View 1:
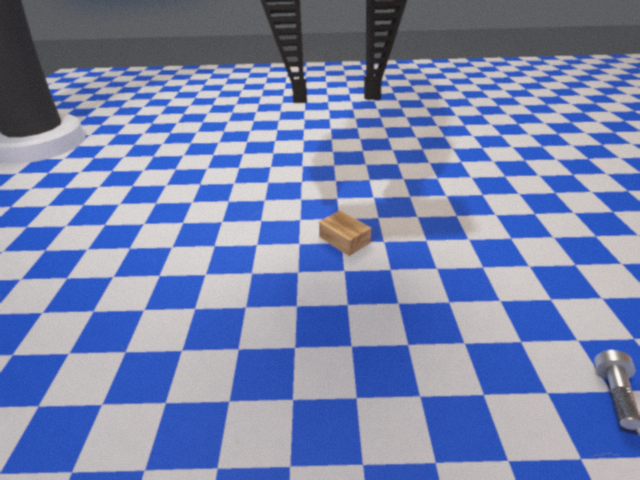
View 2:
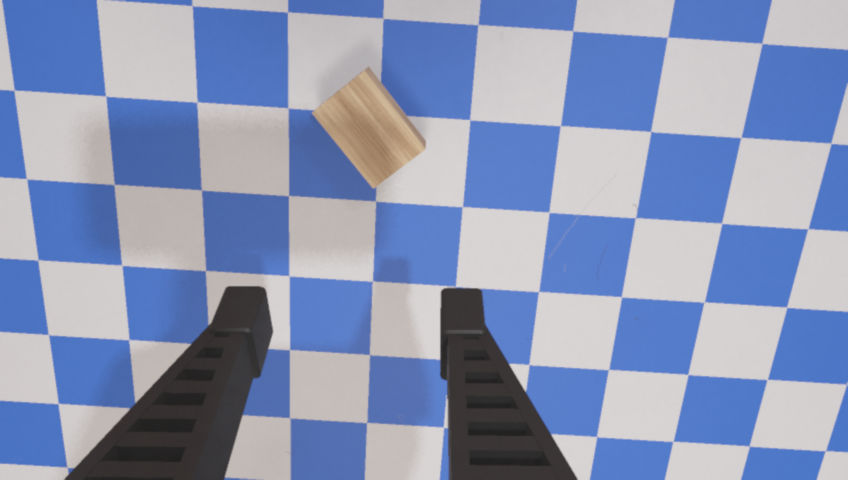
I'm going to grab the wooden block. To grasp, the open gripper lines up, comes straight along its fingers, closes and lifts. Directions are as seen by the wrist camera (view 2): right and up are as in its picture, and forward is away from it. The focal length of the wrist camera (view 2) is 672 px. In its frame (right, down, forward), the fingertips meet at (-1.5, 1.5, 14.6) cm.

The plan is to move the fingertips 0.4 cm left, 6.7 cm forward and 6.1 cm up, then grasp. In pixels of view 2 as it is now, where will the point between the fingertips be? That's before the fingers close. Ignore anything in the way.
(363, 95)

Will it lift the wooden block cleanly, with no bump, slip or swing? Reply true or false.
true

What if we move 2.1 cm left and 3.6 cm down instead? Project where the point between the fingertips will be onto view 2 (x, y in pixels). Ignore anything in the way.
(257, 477)

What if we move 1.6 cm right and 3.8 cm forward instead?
(427, 296)

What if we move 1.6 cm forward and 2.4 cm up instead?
(362, 205)

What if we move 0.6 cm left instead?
(326, 310)

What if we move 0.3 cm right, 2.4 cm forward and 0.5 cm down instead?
(376, 321)

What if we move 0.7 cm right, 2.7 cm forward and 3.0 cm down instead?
(391, 415)

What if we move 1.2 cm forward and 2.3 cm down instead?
(360, 403)
